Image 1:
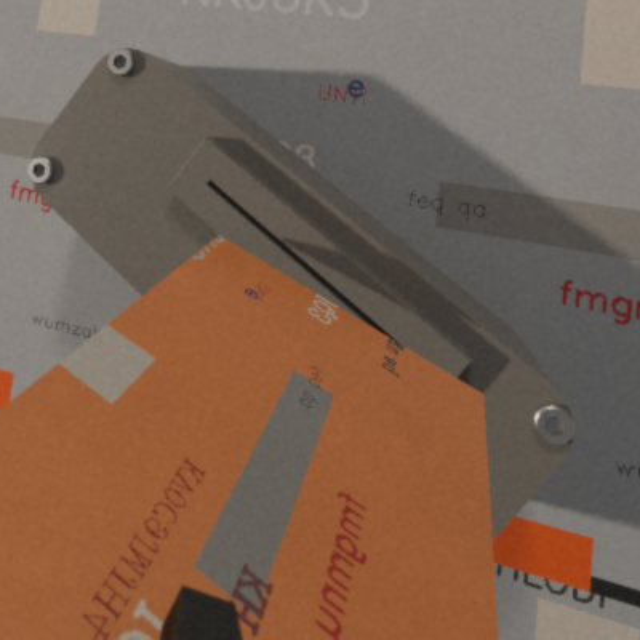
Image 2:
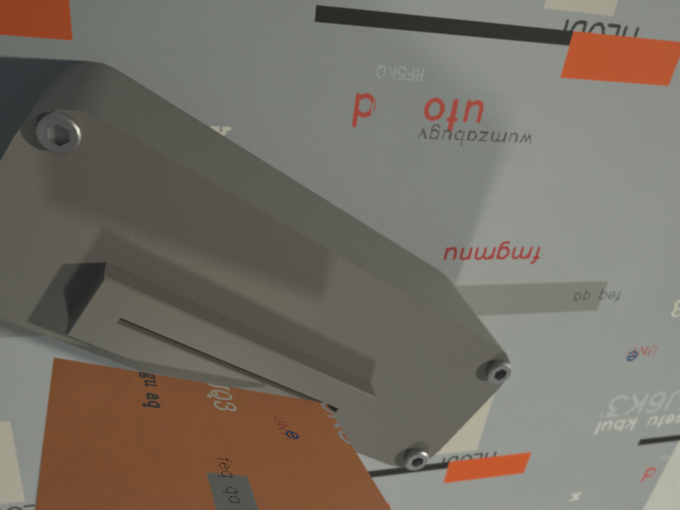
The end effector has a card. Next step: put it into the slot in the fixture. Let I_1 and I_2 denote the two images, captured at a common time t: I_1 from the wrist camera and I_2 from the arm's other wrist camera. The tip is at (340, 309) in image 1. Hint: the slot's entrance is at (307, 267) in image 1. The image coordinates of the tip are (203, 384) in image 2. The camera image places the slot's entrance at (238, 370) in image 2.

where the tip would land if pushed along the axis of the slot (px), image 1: (342, 298)
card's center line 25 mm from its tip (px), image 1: (311, 374)
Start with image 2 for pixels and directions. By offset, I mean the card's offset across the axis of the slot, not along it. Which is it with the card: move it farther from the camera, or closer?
Move it farther from the camera, 5.5 mm.
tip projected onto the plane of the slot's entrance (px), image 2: (201, 355)
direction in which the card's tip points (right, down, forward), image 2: [-0.36, -0.33, 0.87]
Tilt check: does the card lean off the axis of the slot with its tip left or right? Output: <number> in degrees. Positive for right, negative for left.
-6.9
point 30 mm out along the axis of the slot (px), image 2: (255, 484)
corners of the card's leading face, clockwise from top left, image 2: (62, 358), (319, 401), (318, 405), (61, 362)
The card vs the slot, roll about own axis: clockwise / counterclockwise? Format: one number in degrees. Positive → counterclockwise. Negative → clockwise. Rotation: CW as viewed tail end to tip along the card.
11.8
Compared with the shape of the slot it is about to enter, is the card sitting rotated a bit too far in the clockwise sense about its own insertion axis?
No
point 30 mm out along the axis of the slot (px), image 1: (287, 303)
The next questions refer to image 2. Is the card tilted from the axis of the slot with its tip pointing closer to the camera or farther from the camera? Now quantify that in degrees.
8.5° farther
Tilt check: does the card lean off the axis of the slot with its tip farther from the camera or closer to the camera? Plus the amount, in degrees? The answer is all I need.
8.5° farther
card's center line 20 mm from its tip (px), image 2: (222, 448)
